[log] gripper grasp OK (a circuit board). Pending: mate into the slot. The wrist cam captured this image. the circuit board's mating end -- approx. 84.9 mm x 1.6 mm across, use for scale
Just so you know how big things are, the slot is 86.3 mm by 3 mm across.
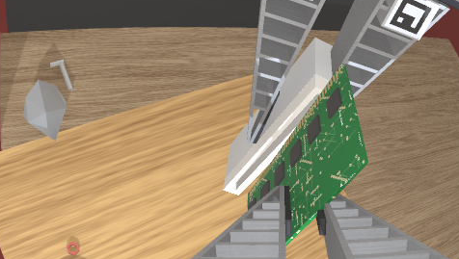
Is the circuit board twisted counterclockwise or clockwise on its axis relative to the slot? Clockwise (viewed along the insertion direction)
Counterclockwise

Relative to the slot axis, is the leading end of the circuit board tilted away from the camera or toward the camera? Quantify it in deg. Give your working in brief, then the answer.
If it were straight, the circuit board would be seen about 52° from end-on
It's seen about 45° from end-on
Its rear end leans 52 - 45 = 7° toward the camera, so its leading end points away from the camera
=> Away, 7°

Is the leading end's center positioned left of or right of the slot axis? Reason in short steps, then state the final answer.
Leading end at (289, 138), slot at (270, 151)
Gap along the axis ≈ 6.0 mm
Pushed straight in, it lands at (290, 127)
Its miss has a component of 18.4 px right
Scale that way ≈ 2.24 px/mm
Offset = 18.4 / 2.24 = 8.2 mm
=> Right

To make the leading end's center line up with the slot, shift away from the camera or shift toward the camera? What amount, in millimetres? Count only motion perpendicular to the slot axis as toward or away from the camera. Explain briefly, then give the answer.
Leading end at (289, 138), slot at (270, 151)
Gap along the axis ≈ 6.0 mm
Pushed straight in, it lands at (290, 127)
Its miss has a component of 25.0 px toward the camera
Scale that way ≈ 1.37 px/mm
Offset = 25.0 / 1.37 = 18.2 mm
=> Away, 18.2 mm

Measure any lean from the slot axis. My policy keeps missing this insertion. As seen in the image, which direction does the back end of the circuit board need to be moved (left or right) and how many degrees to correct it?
Left, 4 degrees

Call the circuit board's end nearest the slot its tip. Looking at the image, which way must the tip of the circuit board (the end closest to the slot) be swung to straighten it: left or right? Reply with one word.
right

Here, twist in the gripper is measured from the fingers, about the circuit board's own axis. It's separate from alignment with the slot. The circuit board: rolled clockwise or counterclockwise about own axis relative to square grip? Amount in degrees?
Clockwise, 27°

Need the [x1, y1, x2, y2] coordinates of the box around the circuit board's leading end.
[249, 67, 342, 191]

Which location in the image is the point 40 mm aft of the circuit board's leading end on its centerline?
(293, 218)

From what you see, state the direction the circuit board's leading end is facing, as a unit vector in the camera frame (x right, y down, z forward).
[-0.02, -0.67, 0.74]

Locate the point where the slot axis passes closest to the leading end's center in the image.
(269, 161)
